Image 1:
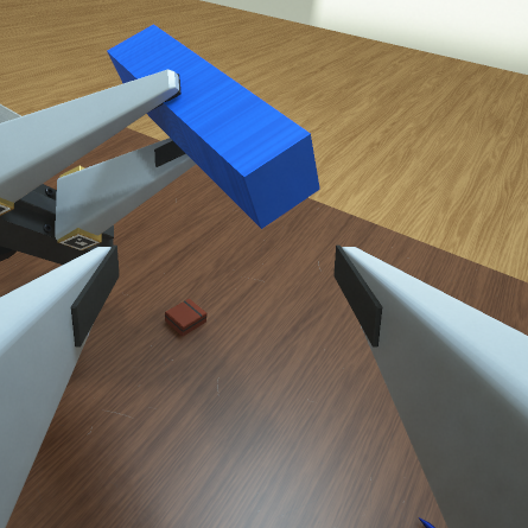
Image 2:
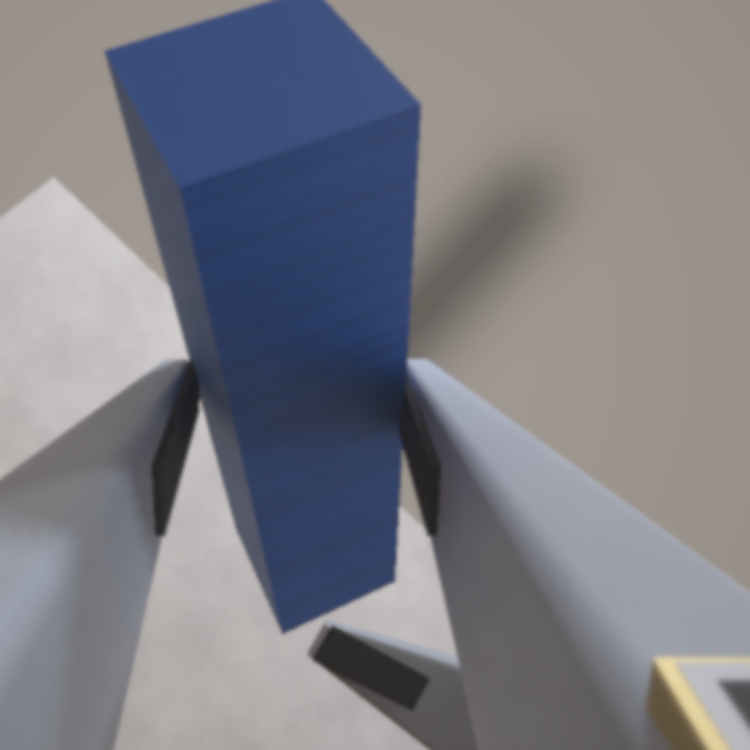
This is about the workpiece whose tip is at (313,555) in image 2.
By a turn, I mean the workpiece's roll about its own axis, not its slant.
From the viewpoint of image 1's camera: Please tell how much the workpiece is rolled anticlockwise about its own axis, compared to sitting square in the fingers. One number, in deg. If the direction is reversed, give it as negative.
-24
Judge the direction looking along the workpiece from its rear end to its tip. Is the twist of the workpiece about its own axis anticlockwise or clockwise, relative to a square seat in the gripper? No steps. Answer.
anticlockwise
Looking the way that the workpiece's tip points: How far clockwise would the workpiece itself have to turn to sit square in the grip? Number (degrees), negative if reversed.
24
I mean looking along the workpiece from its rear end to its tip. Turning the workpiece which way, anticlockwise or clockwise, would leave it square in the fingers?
clockwise
